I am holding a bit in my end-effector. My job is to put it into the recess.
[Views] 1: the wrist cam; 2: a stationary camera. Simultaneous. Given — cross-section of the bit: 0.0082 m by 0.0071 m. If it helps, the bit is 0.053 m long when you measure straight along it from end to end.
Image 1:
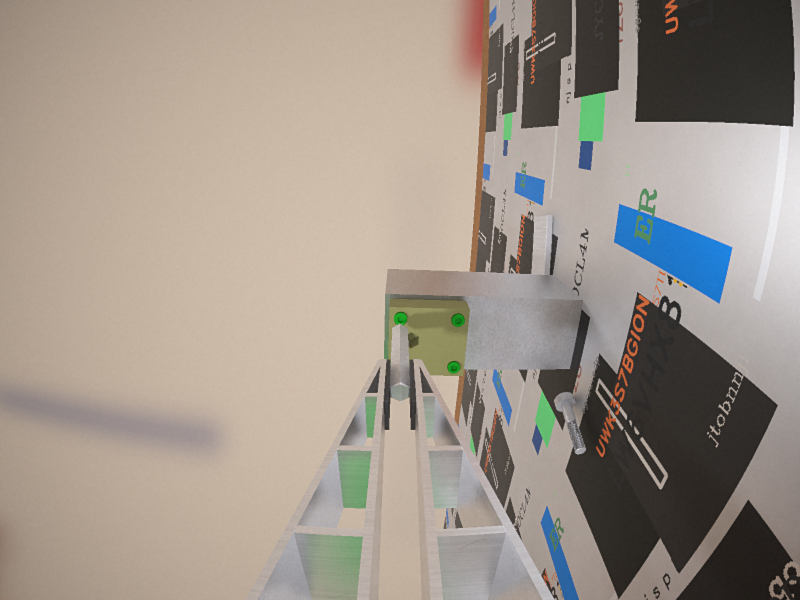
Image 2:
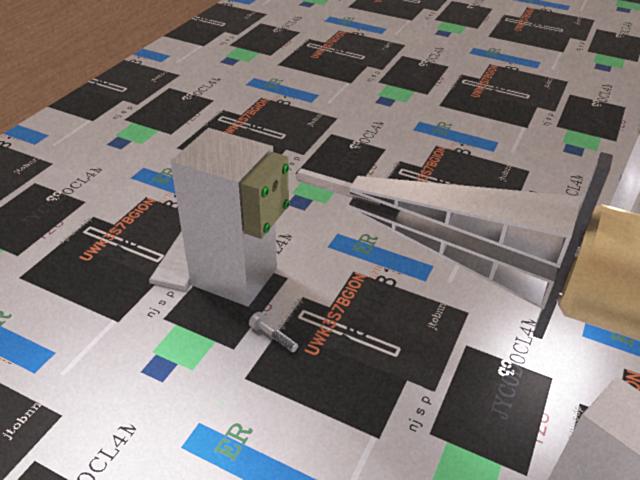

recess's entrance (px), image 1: (411, 340)
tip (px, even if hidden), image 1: (399, 331)
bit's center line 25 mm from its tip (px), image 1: (399, 356)
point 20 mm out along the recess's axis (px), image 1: (412, 359)
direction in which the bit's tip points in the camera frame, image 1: [0.00, -0.33, 0.94]
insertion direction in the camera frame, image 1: [0.00, -0.33, 0.94]
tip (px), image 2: (298, 174)
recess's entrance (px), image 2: (275, 186)
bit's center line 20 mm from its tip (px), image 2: (328, 183)
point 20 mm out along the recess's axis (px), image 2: (304, 195)
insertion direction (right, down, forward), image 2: [-0.90, -0.29, 0.31]
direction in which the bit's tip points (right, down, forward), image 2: [-0.90, -0.29, 0.31]
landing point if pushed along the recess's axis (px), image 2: (282, 170)
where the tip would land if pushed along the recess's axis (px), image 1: (399, 322)
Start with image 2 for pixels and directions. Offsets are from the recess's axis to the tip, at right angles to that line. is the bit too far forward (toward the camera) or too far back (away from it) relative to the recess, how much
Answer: too far back, 3.8 mm
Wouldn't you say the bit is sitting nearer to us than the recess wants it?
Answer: No
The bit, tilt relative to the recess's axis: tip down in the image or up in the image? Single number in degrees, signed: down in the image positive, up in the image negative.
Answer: 0
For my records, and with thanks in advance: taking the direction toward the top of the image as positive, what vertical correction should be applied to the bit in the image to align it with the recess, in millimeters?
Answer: -10.7 mm
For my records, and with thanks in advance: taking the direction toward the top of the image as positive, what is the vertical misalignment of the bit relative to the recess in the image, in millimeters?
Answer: +10.7 mm
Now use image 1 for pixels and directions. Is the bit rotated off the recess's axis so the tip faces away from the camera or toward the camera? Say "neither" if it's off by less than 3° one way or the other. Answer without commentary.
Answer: neither
